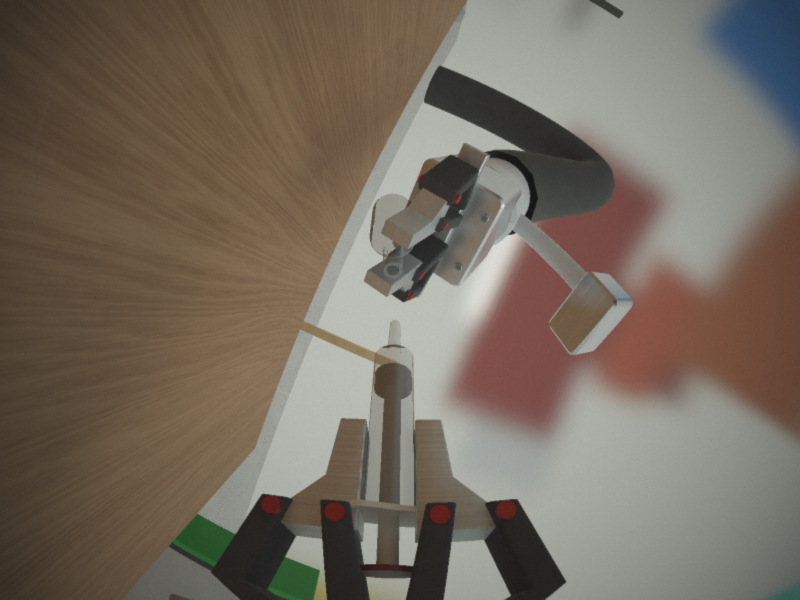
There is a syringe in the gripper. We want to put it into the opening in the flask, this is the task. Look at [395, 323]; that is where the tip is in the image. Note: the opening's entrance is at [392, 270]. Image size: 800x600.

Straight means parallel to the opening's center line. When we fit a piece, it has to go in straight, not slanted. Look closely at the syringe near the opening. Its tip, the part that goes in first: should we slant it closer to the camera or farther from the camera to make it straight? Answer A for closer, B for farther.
A
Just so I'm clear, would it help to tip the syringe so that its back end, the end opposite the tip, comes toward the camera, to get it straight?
No
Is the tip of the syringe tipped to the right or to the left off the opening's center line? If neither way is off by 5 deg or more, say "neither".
neither
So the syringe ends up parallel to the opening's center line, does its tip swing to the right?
No
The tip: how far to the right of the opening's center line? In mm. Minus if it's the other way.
1
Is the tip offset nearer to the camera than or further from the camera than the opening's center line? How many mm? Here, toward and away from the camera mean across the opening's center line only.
Further, 7 mm
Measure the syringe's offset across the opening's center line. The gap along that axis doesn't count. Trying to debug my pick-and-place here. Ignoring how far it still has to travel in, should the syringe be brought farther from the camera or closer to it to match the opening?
Closer
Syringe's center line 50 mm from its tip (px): [391, 442]
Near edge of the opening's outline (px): [392, 265]
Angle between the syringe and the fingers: 0 deg
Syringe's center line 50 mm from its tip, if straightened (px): [396, 445]
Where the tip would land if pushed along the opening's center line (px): [394, 284]
